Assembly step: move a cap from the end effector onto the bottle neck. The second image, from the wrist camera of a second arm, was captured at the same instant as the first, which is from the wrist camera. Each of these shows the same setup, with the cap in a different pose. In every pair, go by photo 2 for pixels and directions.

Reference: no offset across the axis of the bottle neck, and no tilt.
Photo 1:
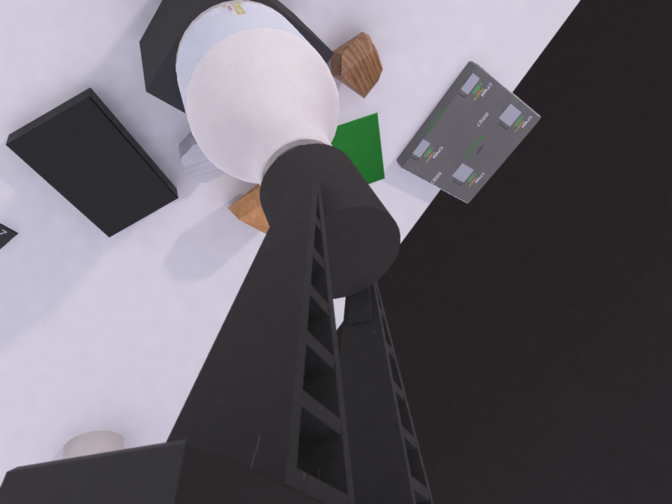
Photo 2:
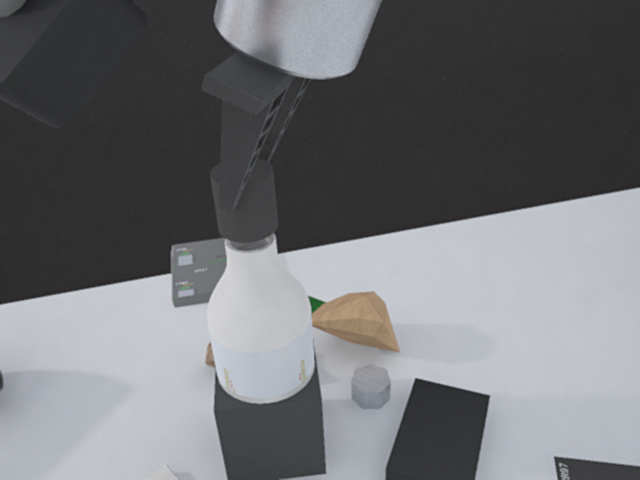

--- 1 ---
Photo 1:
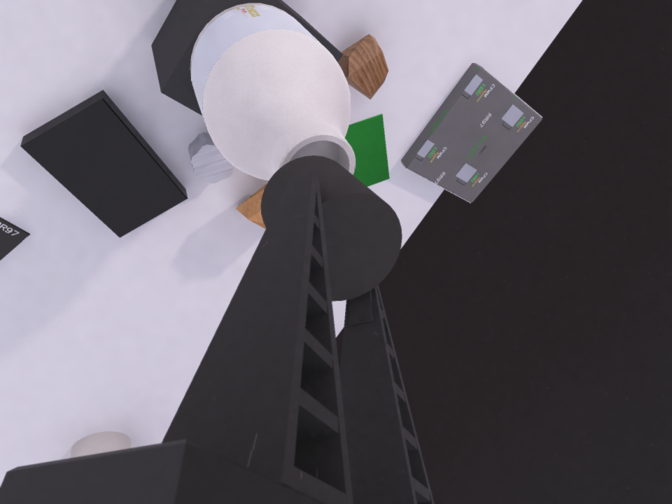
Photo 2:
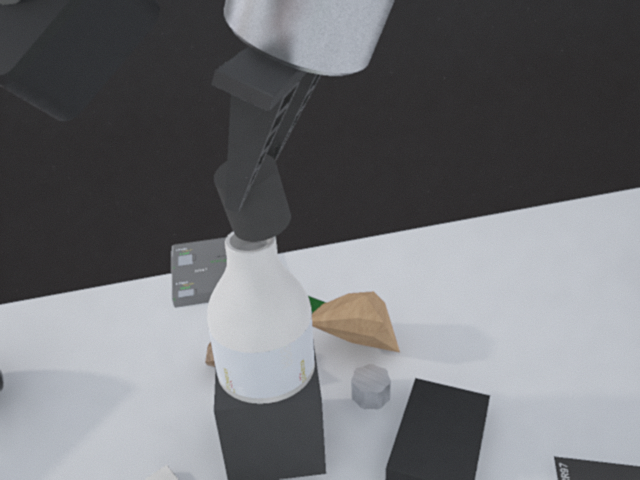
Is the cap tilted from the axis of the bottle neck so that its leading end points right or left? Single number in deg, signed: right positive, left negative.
10

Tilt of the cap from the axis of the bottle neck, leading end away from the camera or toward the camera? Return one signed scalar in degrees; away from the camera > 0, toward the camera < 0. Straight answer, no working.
6

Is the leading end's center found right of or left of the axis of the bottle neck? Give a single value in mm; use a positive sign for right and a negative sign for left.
6.5

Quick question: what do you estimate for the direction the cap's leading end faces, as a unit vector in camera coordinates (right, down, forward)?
[0.19, 0.74, 0.64]

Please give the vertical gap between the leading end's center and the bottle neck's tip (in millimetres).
10.6 mm
